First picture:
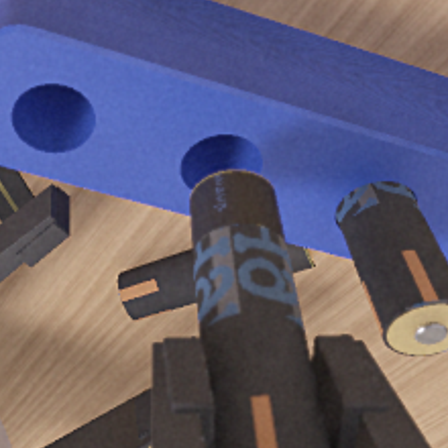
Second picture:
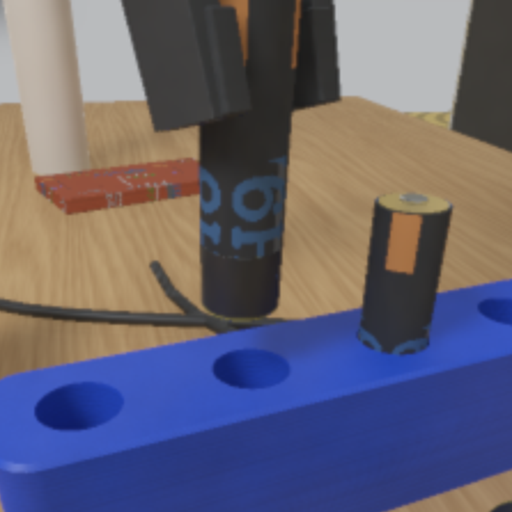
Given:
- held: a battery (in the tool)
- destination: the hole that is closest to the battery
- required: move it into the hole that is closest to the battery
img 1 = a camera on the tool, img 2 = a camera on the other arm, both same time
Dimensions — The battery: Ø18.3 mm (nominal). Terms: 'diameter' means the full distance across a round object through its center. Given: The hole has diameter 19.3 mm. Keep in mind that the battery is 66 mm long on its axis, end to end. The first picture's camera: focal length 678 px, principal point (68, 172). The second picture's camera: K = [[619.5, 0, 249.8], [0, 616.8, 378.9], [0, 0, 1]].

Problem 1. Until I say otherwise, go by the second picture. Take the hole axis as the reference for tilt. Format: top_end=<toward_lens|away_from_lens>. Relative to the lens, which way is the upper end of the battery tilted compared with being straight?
top_end=toward_lens
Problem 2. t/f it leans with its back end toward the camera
true
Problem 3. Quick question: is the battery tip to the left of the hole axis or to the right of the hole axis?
Left
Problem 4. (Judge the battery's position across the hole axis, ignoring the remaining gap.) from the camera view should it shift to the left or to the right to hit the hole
to the right
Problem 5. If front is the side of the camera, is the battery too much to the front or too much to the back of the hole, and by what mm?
Too much to the back, 3 mm.
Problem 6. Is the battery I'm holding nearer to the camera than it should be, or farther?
It's farther than it should be.
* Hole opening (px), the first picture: (221, 167)
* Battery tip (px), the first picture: (232, 199)
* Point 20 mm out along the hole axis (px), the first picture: (233, 225)
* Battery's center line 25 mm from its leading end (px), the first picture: (245, 294)
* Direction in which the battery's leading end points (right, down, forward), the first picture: [0.07, -0.68, 0.73]
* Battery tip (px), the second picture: (240, 302)
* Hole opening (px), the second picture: (251, 367)
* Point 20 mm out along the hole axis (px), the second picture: (252, 292)
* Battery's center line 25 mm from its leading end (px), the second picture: (242, 198)
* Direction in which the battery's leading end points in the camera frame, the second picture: [-0.03, 0.81, 0.59]
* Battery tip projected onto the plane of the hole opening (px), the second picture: (239, 362)
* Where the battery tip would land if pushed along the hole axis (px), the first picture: (222, 153)
